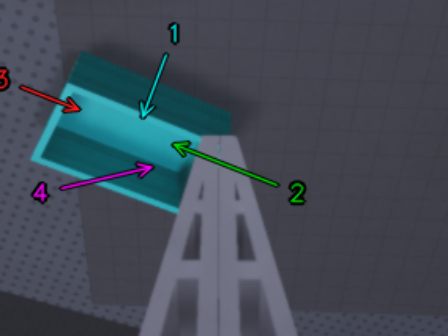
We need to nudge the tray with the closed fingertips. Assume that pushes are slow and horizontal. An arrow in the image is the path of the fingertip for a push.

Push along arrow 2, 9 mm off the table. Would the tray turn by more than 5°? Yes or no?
No
